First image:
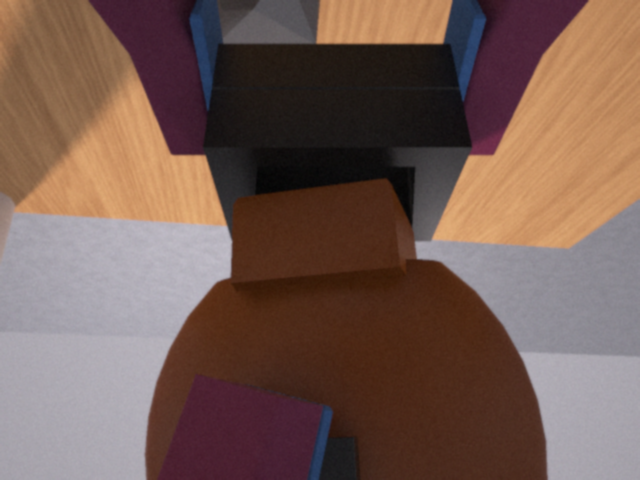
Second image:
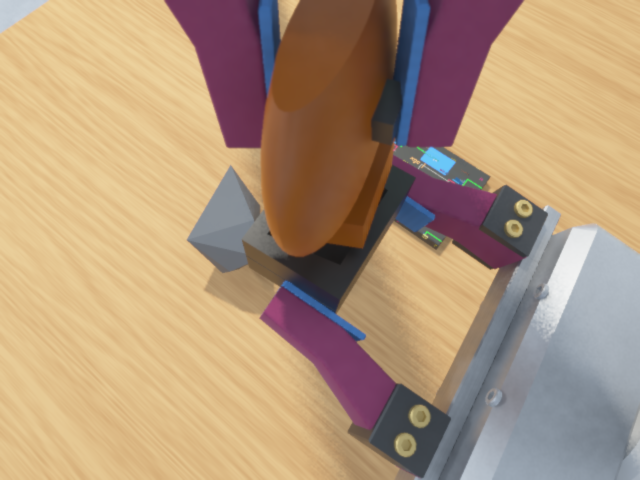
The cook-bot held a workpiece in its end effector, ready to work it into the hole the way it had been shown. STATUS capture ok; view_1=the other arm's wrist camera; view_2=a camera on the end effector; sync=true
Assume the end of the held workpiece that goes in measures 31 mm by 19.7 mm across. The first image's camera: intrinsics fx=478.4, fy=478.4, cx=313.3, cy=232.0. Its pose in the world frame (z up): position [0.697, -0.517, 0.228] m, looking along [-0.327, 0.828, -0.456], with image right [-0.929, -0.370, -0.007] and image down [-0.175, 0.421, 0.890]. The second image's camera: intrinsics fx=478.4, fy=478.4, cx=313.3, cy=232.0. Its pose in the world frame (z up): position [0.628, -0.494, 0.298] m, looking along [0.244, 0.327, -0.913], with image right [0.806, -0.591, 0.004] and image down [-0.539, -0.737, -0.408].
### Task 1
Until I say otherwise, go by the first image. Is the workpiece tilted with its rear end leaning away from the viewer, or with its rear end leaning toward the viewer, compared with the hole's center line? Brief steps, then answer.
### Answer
If it were straight, the workpiece would be seen about 58° from end-on
It's seen about 65° from end-on
Its rear end leans 65 - 58 = 7° away from the viewer, so its tip points toward the viewer
So: Away

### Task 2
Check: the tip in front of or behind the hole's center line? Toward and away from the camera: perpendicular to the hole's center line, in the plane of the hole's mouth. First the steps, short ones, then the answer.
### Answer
The first image: tip at (321, 212), hole at (334, 201)
The second image: tip at (341, 197), hole at (331, 207)
Let g be the gap along the axis, d the offset away from the first image's camera, and s the offset to the right in the first image
s ≈ -2.3 mm
In the first image it looks 1.9 mm out along the axis: 0.83 g + 0.55 d + 0.01 s = 1.9
In the second image it looks 2.0 mm across the axis (right is positive): -0.94 d - 0.34 s = 2.0
Solving: g = 3.2 mm, d = -1.3 mm
So: In front

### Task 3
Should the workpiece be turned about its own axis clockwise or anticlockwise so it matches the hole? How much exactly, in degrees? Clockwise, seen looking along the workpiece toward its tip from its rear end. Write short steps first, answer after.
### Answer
Across its tip, its midline runs from (242, 222) to (405, 202)
Matched to the hole, that would run from (238, 215) to (403, 210)
So it's rolled about 12° anticlockwise
So: Clockwise, 12°

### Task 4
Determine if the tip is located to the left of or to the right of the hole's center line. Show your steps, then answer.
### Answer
Tip at (321, 212), hole at (334, 201)
Gap along the axis ≈ 3.2 mm
Pushed straight in, it lands at (321, 197)
Its miss has a component of 12.7 px to the left
Scale that way ≈ 5.62 px/mm
Offset = 12.7 / 5.62 = 2.3 mm
So: Left

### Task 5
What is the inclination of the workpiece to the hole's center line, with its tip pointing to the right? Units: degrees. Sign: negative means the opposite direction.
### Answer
-2

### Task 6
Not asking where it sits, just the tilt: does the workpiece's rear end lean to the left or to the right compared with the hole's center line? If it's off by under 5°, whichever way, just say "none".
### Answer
none
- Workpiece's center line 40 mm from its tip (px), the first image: (333, 469)
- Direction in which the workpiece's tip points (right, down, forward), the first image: [-0.03, -0.92, 0.39]
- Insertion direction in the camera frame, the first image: [0.00, -0.87, 0.50]
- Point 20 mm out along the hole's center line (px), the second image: (338, 169)
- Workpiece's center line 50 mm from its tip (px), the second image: (332, 54)
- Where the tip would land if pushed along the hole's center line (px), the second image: (340, 203)
